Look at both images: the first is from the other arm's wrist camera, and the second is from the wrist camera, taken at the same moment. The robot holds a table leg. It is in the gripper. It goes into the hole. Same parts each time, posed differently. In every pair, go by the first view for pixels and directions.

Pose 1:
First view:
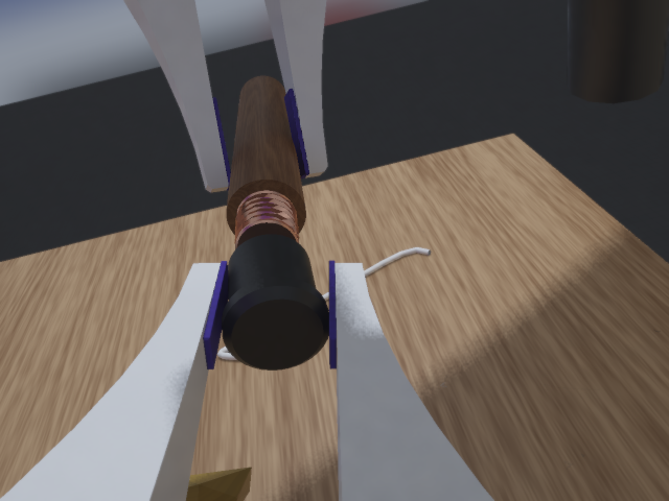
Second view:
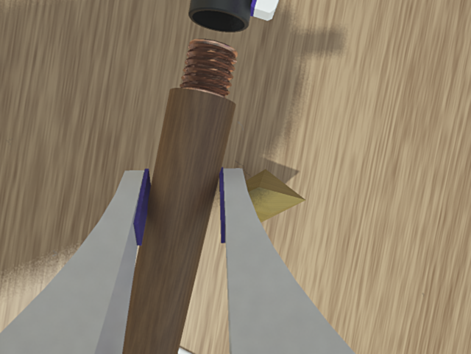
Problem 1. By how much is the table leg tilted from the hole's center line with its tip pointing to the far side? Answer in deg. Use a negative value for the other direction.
0
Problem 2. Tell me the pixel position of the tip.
(267, 248)
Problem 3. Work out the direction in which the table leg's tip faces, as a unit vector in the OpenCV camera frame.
[0.10, 0.55, -0.83]

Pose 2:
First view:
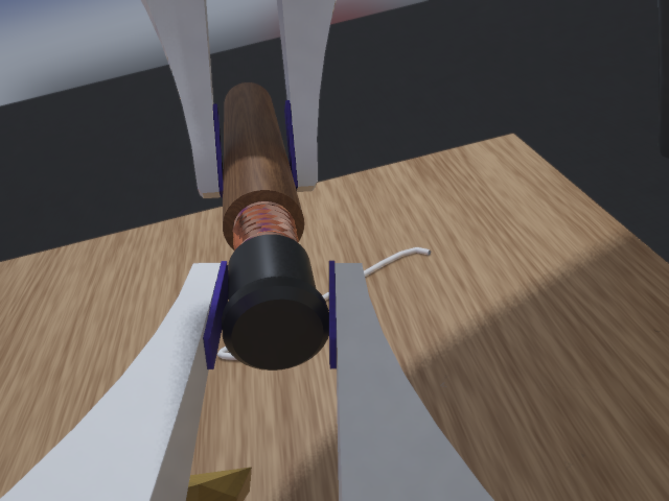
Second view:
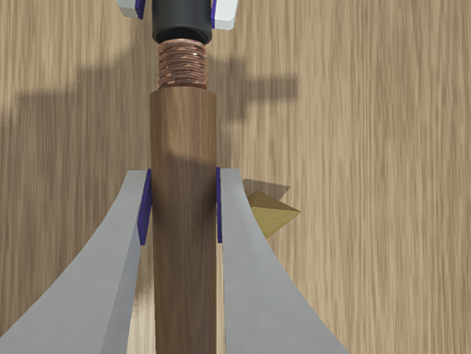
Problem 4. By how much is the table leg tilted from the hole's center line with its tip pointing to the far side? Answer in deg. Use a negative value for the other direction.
0
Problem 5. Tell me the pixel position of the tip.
(268, 261)
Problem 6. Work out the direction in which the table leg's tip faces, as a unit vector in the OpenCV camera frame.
[0.16, 0.54, -0.83]

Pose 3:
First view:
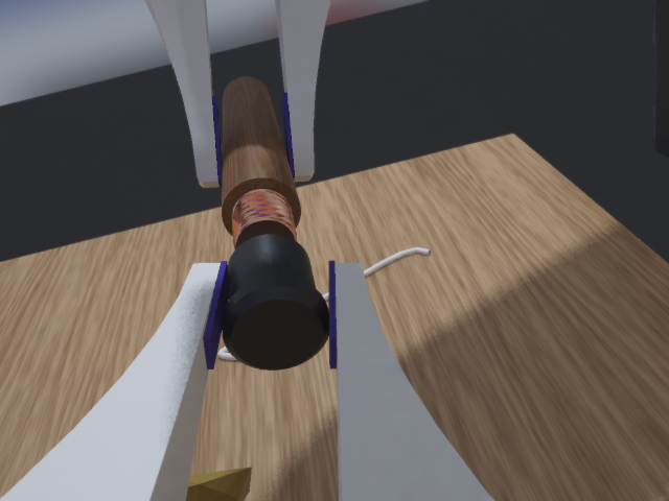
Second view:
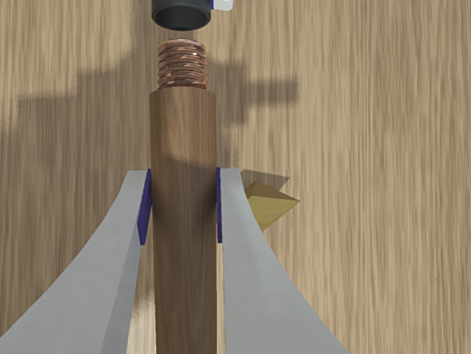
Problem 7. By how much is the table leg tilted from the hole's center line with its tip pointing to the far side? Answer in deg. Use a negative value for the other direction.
0
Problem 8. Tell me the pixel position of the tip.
(266, 245)
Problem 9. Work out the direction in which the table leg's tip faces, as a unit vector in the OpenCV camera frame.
[0.16, 0.54, -0.83]

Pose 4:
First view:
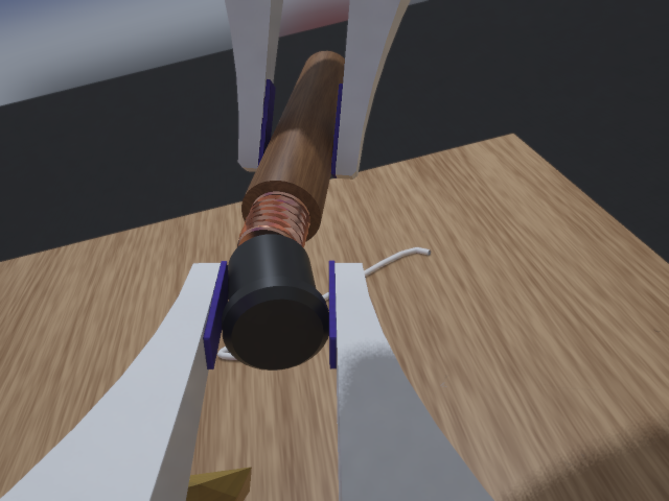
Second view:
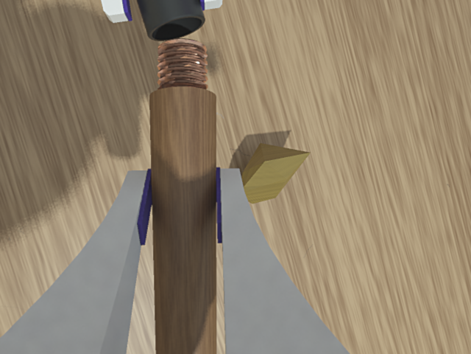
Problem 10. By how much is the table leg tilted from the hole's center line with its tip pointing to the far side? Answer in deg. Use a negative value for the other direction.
5
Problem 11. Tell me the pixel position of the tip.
(268, 253)
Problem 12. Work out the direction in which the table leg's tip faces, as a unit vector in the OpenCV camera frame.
[-0.13, 0.63, -0.77]
